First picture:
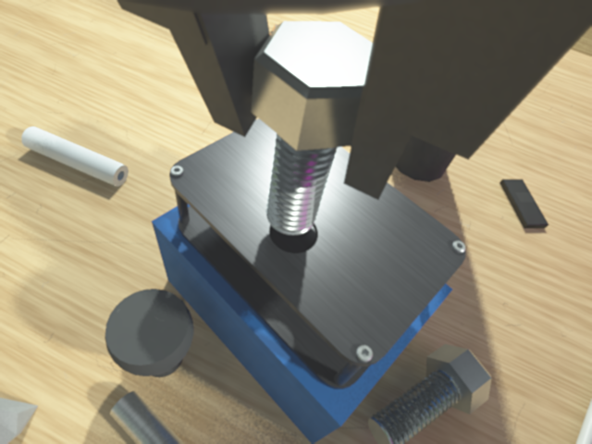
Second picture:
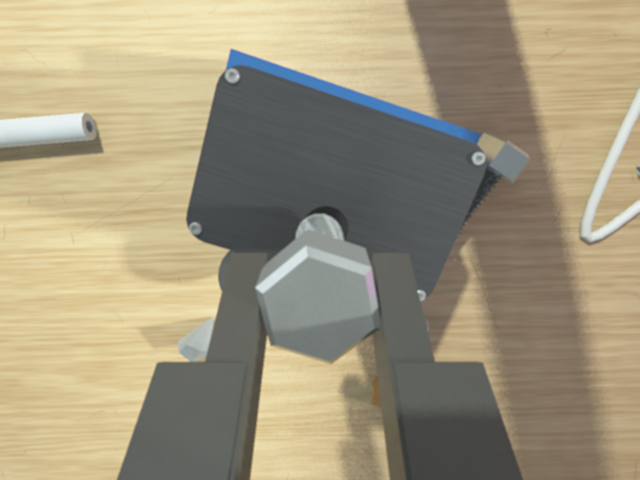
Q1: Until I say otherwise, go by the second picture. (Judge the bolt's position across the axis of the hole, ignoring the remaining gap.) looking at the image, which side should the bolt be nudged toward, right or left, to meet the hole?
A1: right
